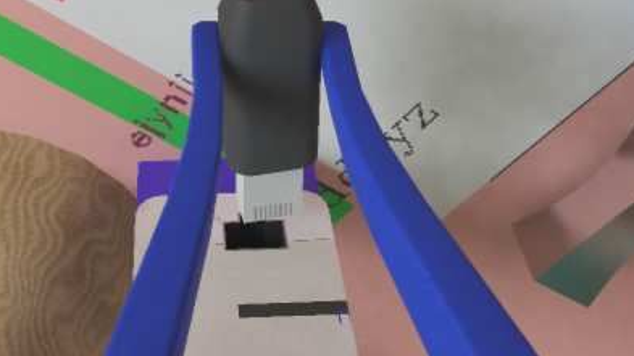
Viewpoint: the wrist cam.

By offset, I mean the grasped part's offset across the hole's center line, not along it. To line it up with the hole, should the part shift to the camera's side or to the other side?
the camera's side

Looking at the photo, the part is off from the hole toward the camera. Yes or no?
No

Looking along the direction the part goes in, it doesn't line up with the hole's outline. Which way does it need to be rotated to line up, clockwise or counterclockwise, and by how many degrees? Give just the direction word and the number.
clockwise 9

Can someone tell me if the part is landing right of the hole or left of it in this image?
It's landing right of it.

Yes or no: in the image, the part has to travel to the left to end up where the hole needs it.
Yes

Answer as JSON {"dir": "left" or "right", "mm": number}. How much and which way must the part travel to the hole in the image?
{"dir": "left", "mm": 3}
